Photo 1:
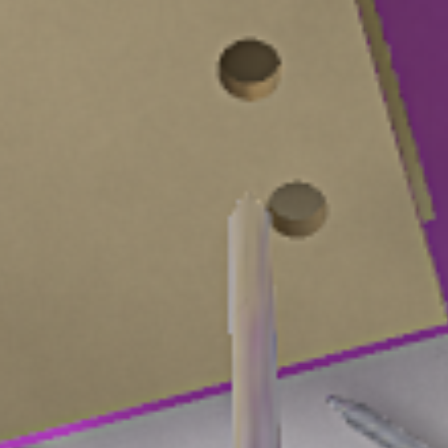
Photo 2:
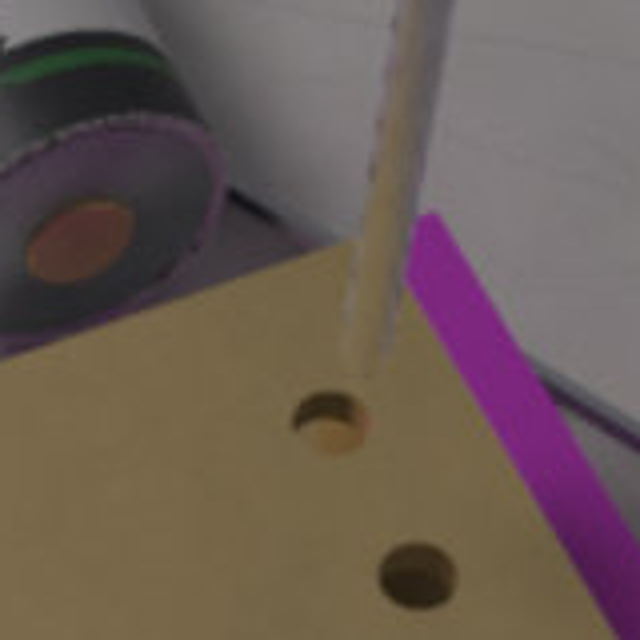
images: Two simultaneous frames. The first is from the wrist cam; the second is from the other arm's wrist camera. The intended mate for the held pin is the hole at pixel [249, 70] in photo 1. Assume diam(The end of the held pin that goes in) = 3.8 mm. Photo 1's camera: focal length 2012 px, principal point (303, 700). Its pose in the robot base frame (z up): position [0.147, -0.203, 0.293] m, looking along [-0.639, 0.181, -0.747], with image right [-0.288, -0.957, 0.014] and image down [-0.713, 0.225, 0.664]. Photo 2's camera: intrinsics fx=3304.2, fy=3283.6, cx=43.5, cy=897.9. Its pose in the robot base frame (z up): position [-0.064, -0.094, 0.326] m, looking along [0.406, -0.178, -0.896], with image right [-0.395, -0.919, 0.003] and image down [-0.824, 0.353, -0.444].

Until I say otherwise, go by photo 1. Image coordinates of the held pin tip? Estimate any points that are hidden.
(249, 192)

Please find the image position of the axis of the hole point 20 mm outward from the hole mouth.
(248, 165)

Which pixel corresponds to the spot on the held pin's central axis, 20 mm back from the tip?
(252, 298)

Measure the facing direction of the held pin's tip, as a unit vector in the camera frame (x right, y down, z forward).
[-0.03, -0.65, 0.76]

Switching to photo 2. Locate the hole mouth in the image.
(331, 423)

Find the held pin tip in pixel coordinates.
(357, 392)

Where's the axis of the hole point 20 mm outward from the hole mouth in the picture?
(353, 271)

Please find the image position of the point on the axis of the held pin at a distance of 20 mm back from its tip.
(387, 224)

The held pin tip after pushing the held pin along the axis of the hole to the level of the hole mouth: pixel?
(343, 488)

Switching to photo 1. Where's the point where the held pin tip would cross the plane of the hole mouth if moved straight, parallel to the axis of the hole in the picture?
(250, 130)

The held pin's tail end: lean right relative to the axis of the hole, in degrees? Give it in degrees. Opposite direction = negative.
1

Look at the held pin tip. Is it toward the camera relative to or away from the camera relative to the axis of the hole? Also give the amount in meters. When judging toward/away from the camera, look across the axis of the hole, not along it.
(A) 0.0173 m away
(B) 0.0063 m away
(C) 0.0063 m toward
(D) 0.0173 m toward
B

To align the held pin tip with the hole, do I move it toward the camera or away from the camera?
Toward

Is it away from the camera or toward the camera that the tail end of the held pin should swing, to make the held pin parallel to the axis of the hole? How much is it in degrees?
1 degree away

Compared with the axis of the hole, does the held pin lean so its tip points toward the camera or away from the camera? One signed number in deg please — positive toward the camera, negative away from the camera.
-1

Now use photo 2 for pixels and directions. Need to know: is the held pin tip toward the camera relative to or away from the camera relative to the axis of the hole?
Toward

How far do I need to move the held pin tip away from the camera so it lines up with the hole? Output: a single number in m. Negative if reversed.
0.0060
